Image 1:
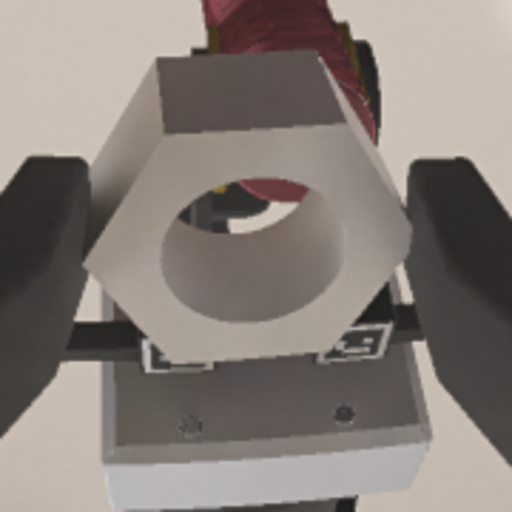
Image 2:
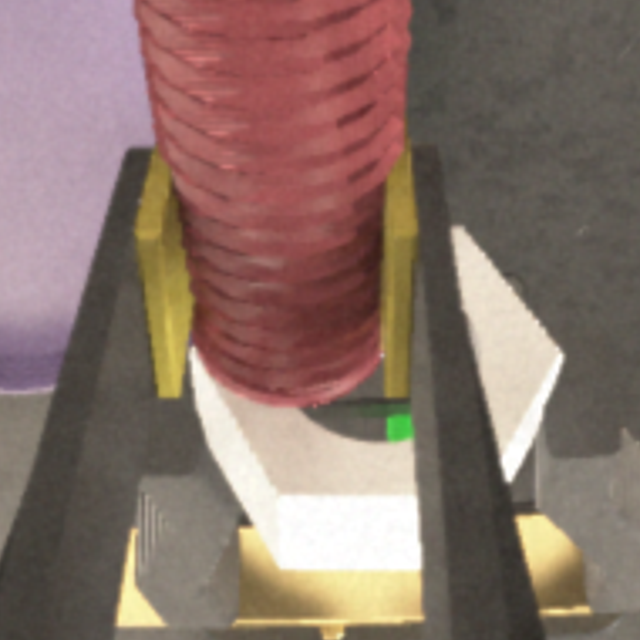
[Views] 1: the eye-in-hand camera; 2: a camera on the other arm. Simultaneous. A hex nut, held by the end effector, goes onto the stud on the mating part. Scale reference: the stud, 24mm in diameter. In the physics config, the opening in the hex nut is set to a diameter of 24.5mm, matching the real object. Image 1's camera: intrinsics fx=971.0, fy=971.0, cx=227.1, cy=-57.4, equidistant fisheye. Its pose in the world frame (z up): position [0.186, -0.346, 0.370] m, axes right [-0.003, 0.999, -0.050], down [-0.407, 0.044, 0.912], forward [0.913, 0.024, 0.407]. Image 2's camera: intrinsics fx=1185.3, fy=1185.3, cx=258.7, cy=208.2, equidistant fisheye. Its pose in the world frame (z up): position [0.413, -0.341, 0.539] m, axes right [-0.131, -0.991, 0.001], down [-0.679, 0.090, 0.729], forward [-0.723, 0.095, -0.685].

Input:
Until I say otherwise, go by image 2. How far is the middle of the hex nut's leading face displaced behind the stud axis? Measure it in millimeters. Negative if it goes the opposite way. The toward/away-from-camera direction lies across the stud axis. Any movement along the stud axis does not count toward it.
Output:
-2

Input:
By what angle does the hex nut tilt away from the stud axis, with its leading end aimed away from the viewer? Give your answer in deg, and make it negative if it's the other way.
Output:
-1

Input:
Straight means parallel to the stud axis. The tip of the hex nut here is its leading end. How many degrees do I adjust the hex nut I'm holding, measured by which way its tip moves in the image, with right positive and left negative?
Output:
-2°

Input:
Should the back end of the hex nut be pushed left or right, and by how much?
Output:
Right, 2°
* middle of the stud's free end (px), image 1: [301, 144]
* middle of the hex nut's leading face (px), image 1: [235, 168]
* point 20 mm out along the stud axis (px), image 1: [323, 226]
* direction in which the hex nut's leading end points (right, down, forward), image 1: [-0.12, -0.35, 0.93]
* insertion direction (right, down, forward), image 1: [-0.08, -0.37, 0.93]
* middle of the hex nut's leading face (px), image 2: [378, 351]
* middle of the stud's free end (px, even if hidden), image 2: [291, 325]
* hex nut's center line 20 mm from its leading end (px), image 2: [368, 433]
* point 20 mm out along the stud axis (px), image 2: [296, 413]
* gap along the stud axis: 3 mm
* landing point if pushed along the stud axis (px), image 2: [379, 337]
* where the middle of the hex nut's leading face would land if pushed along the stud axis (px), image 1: [233, 157]

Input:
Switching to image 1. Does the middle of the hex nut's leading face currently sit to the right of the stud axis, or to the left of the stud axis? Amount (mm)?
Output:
left, 10 mm
